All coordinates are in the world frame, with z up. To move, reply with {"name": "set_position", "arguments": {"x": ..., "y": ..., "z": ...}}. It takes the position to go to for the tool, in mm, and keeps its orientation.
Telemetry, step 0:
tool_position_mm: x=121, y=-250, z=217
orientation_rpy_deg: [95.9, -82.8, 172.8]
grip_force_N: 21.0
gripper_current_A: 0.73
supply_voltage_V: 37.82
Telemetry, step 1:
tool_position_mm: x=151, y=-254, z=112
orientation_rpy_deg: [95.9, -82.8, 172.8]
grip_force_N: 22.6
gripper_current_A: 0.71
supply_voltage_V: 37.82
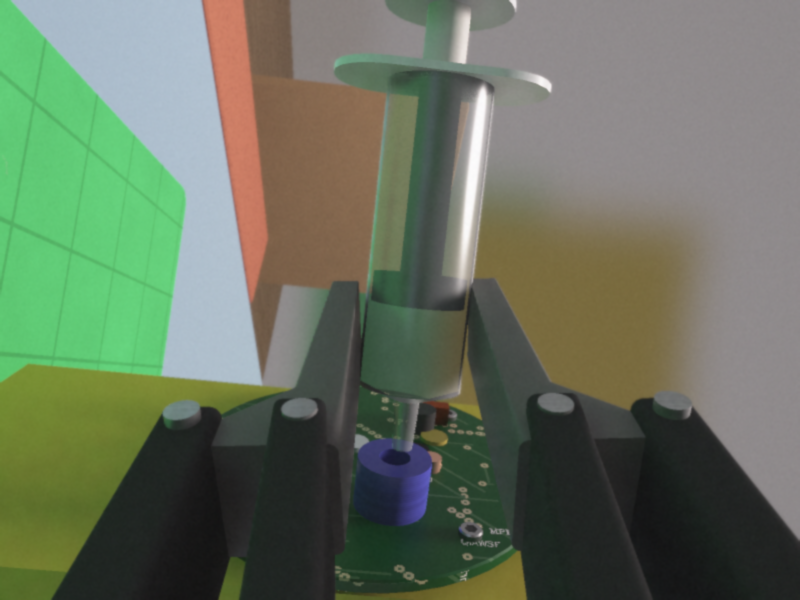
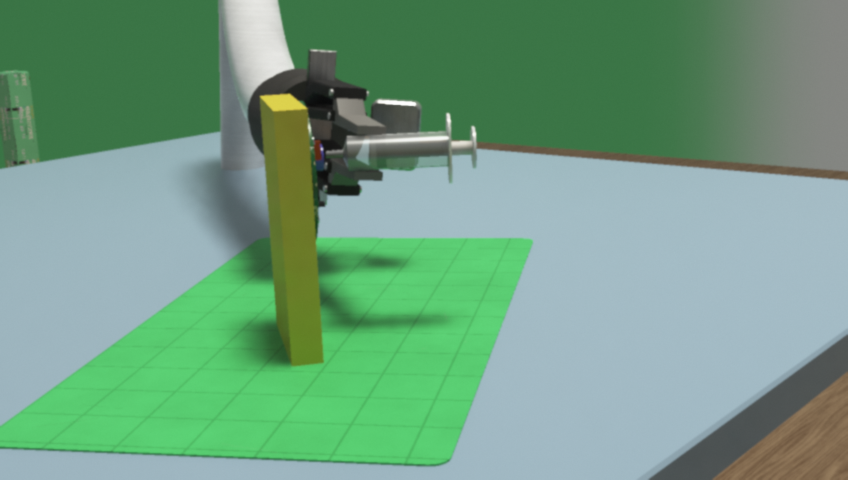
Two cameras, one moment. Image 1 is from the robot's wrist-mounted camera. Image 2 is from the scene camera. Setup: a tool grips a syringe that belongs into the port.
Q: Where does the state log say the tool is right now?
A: x=151, y=-254, z=112
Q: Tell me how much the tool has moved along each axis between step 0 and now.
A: x=30, y=-4, z=-105
